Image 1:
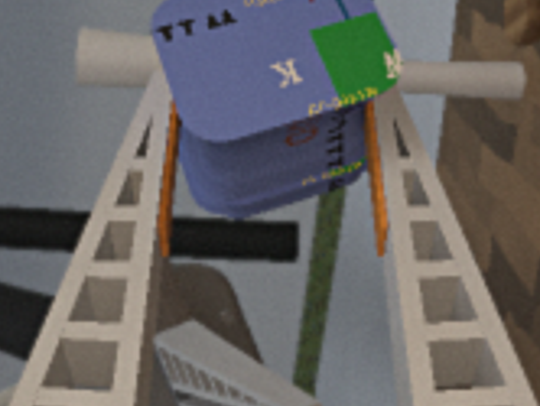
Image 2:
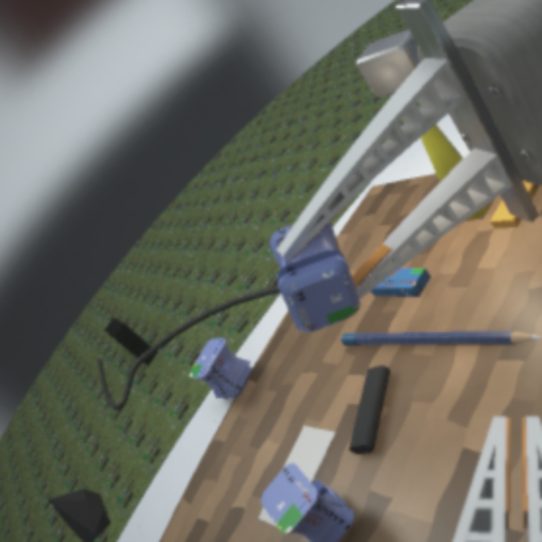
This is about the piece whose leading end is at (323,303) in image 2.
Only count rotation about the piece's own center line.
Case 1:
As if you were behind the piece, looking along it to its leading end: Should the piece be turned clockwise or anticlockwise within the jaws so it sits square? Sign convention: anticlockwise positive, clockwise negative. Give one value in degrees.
-19.3
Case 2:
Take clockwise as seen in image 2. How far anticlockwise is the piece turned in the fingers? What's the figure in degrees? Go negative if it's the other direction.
-19.3
